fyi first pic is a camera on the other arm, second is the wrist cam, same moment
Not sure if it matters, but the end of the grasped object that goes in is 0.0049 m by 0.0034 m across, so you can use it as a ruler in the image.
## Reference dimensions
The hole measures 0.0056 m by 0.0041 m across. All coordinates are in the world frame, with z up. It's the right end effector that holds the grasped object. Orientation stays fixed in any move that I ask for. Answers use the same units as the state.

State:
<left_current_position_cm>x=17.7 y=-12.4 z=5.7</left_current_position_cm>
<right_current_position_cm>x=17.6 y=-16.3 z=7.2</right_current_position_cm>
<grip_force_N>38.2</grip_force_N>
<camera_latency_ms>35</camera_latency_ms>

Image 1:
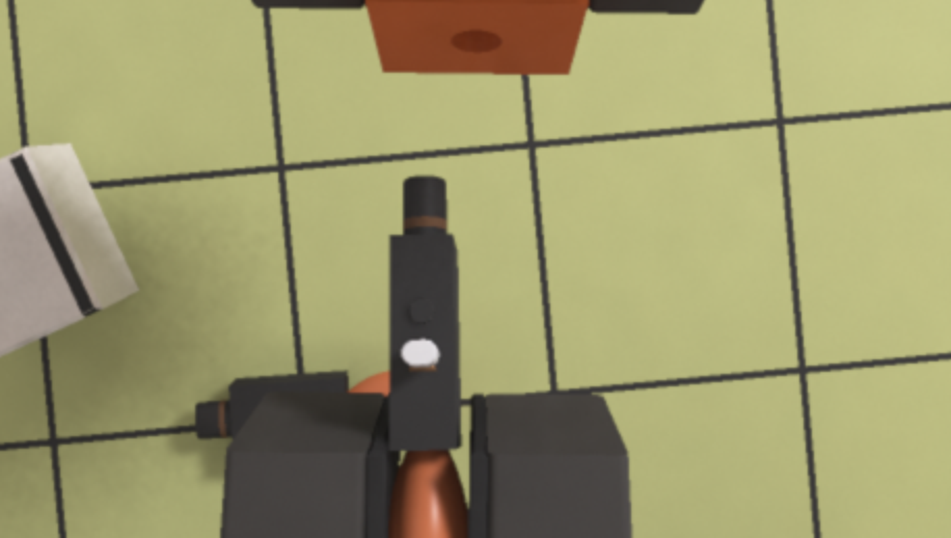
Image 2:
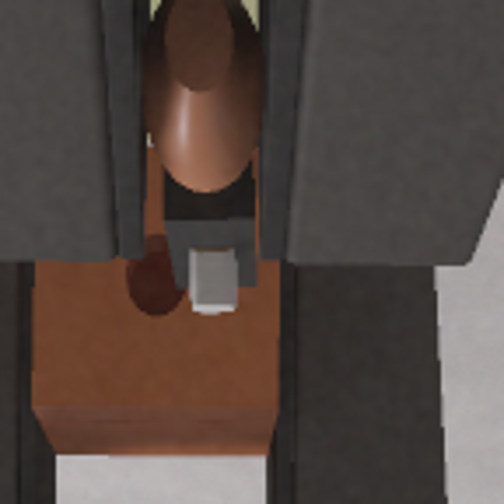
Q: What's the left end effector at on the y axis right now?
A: -12.4 cm

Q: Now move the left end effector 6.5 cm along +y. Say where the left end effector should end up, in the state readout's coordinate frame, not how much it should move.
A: x=17.7 y=-5.9 z=5.7
